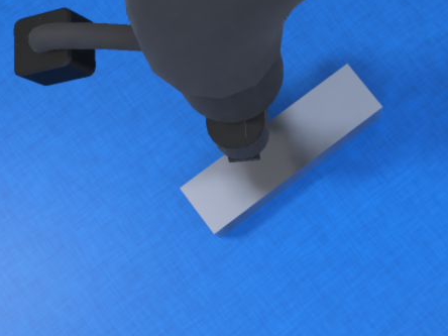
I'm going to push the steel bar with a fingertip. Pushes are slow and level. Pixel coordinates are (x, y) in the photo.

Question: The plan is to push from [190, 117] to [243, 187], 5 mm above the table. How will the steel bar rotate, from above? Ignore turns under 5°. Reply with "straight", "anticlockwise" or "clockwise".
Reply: anticlockwise
